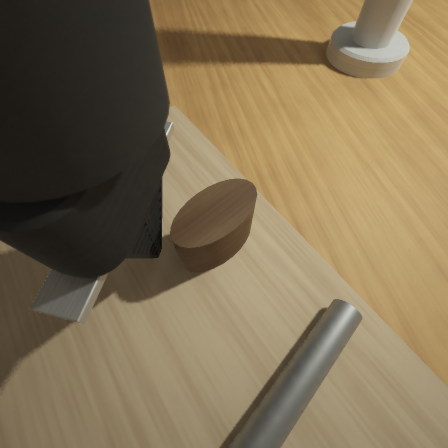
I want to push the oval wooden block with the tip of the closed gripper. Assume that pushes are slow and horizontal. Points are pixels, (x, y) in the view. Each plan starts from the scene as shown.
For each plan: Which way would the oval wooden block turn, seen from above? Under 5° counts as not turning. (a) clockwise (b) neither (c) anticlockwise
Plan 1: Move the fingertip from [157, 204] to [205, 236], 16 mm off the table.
c
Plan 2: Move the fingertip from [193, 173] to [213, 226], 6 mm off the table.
b
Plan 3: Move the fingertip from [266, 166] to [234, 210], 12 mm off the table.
b
